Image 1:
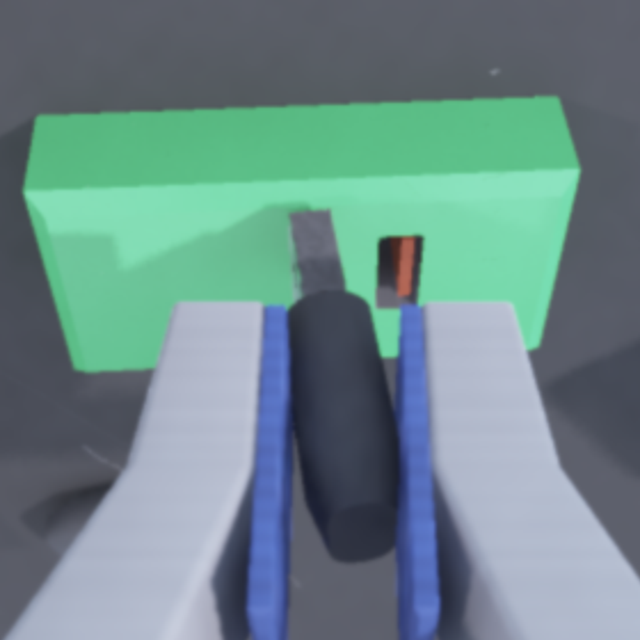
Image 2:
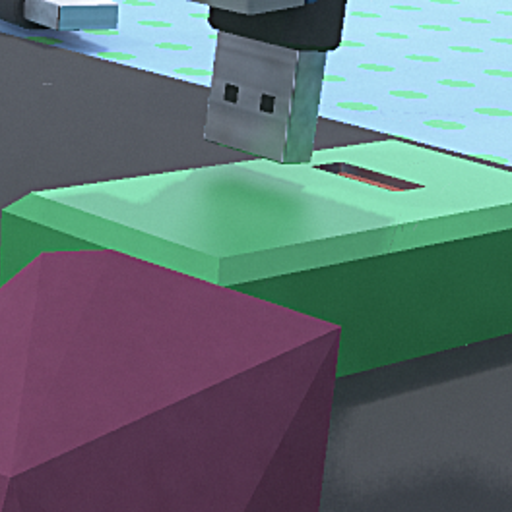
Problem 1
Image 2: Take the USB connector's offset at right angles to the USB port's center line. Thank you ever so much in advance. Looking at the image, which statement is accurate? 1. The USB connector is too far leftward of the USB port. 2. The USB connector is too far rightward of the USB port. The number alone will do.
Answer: 1
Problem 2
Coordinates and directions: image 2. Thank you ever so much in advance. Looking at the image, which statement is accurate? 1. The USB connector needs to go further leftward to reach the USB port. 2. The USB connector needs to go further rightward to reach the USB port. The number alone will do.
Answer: 2
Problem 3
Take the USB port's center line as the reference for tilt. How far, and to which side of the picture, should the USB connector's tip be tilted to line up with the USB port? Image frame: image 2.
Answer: 3.5° to the right
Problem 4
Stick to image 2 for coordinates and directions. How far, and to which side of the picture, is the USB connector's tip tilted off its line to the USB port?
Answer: 3.5° to the left
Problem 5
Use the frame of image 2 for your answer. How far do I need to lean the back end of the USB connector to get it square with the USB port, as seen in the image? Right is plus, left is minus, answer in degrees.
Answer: -3.5°
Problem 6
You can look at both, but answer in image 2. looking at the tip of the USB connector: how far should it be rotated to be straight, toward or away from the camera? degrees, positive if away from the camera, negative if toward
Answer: +3.3°
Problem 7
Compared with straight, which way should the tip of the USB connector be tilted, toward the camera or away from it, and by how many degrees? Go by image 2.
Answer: Away from the camera, 3.3°
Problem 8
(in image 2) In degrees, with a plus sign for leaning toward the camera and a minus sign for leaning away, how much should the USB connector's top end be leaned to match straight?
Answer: +3.3°
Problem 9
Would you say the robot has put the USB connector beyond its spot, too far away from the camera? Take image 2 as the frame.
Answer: No
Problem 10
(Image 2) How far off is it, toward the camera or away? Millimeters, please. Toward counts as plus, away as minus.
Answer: +2.5 mm
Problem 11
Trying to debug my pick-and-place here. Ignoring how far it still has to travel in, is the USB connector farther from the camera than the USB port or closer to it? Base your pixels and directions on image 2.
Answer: Closer
